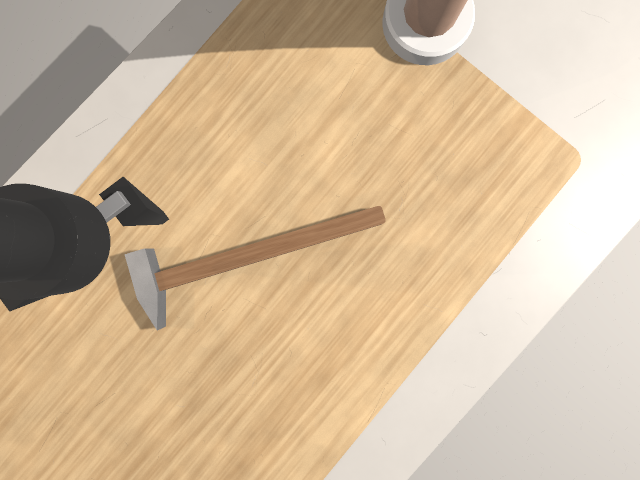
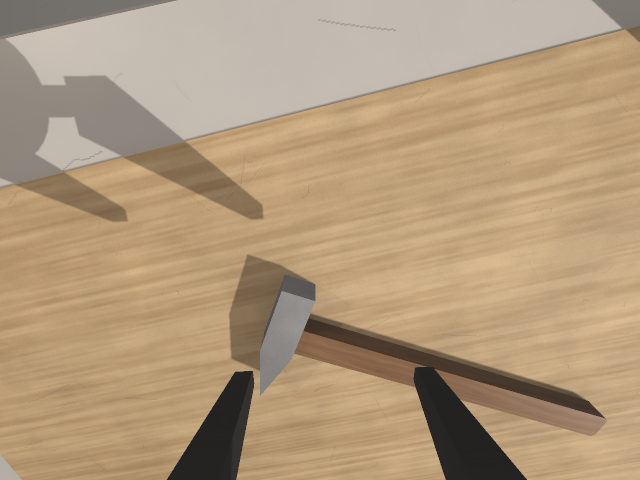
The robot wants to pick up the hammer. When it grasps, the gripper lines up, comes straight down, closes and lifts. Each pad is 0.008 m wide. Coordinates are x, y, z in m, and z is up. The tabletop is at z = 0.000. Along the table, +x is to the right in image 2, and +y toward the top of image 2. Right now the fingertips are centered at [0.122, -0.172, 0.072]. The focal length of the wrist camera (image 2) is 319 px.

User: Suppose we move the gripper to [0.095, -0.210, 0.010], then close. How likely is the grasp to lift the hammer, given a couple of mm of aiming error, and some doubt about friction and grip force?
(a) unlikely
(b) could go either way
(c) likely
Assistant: a

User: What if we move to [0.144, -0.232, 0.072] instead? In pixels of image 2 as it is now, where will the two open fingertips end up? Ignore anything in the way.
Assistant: [306, 470] and [445, 467]

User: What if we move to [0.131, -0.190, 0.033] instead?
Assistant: [285, 348] and [407, 345]
